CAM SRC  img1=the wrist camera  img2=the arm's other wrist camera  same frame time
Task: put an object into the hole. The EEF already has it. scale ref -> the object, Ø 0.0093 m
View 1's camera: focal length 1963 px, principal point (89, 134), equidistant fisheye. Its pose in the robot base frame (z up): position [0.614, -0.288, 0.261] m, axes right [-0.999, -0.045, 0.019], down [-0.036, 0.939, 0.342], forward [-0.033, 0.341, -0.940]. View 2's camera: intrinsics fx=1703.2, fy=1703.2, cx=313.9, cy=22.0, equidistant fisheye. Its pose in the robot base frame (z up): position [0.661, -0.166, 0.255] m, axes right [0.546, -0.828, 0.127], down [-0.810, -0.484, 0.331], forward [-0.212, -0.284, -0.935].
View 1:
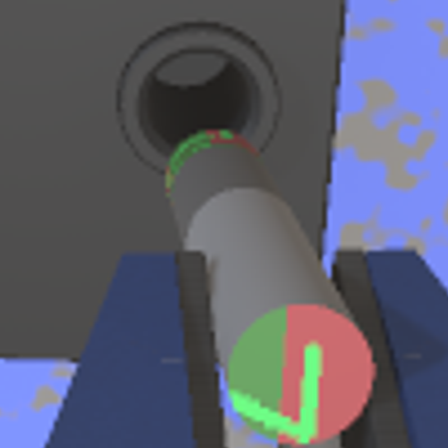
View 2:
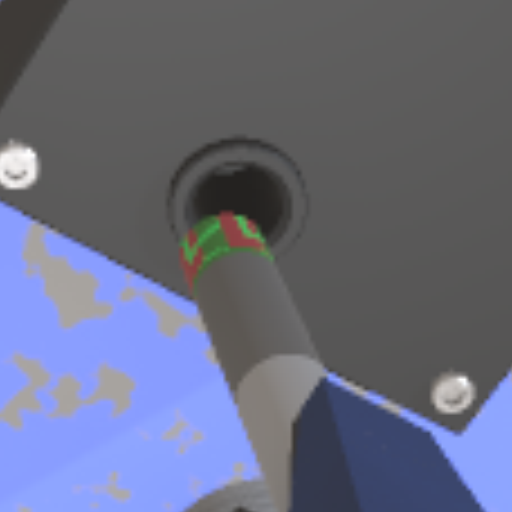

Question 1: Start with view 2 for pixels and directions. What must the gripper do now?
Swing the object's back end 7 degrees left and 6 degrees to the near side, pivoting on its tip. Move the object 2.7 mm right and 1.4 mm to the far side. Then guide it straight in.
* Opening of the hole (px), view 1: (199, 106)
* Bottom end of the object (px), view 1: (215, 178)
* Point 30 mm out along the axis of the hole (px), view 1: (224, 222)
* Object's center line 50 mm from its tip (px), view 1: (278, 323)
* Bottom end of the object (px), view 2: (221, 250)
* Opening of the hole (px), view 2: (238, 210)
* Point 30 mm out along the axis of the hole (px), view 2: (265, 339)
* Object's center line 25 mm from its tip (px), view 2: (278, 384)
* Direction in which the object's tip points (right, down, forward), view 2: [-0.27, -0.41, 0.87]
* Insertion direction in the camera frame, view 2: [-0.13, -0.33, 0.94]
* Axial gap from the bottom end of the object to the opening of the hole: 11.9 mm
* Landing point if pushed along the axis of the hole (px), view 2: (213, 204)
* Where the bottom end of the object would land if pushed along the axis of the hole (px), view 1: (205, 134)
